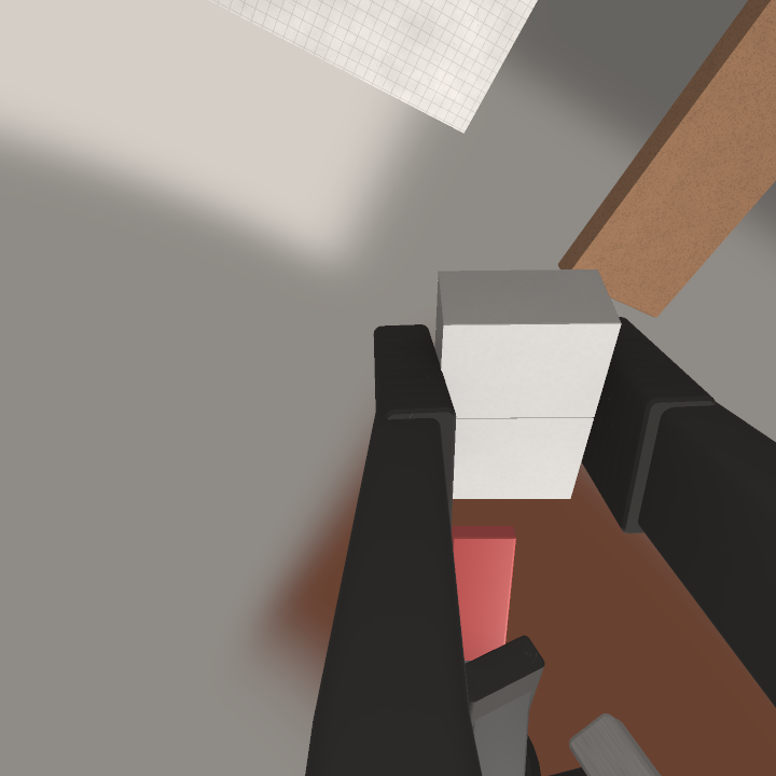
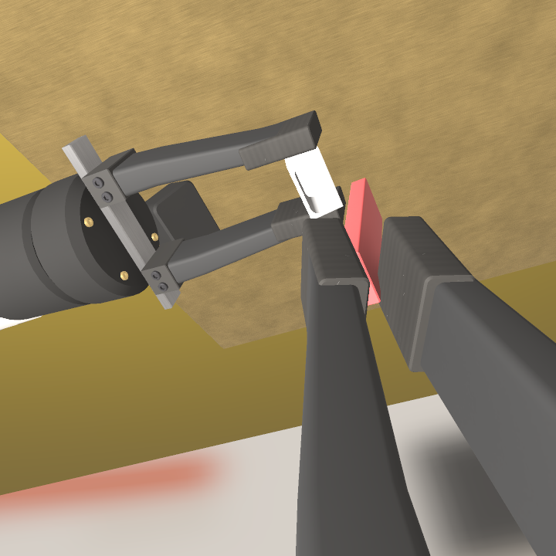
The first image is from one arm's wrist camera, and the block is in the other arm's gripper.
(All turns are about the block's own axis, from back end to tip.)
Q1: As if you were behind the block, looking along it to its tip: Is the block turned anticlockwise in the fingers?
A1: yes
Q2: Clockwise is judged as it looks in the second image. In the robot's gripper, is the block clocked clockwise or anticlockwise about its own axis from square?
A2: anticlockwise
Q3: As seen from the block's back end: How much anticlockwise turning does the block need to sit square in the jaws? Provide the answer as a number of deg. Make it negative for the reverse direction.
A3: -27
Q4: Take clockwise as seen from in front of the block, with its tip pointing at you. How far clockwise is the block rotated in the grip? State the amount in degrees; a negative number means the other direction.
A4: 27
